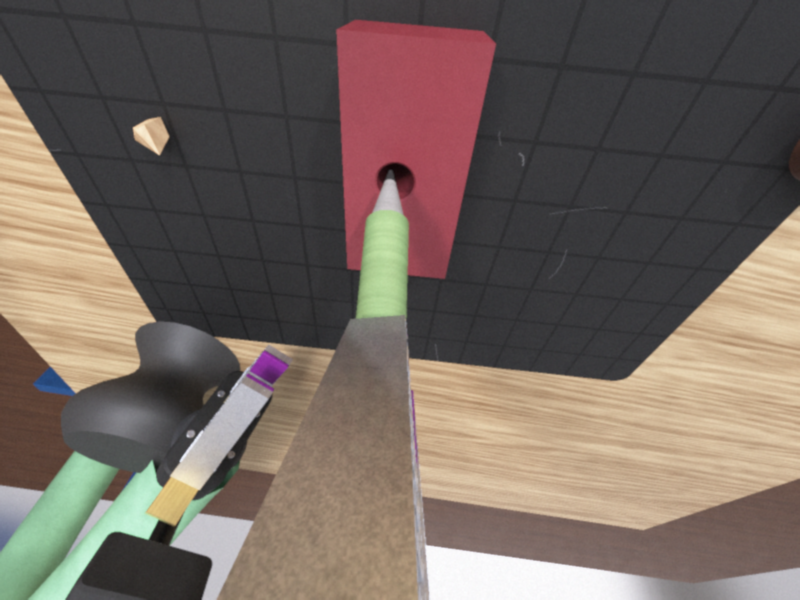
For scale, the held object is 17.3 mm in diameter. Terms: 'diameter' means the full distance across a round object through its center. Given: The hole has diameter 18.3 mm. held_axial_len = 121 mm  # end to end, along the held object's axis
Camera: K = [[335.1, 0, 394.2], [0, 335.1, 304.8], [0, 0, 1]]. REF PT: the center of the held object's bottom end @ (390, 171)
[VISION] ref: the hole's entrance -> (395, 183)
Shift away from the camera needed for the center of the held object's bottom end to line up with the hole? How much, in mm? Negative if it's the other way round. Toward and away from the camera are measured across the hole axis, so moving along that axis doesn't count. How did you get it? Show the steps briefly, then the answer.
Leading end at (390, 171), hole at (395, 183)
Gap along the axis ≈ 10.7 mm
Pushed straight in, it lands at (392, 162)
Its miss has a component of 19.8 px closer to the camera
Scale that way ≈ 2.09 px/mm
Offset = 19.8 / 2.09 = 9.5 mm
Answer: +9.5
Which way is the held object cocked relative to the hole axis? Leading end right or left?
left
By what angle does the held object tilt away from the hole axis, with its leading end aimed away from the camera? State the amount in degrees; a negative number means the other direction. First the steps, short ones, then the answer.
If it were straight, the held object would be seen about 23° from end-on
It's seen about 42° from end-on
Its rear end leans 42 - 23 = 19° farther from the camera, so its leading end points closer to the camera
Answer: -19
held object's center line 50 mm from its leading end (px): (384, 267)
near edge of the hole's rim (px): (399, 164)
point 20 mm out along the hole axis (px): (391, 202)
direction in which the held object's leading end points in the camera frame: [0.04, -0.89, 0.44]
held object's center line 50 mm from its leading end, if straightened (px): (377, 233)
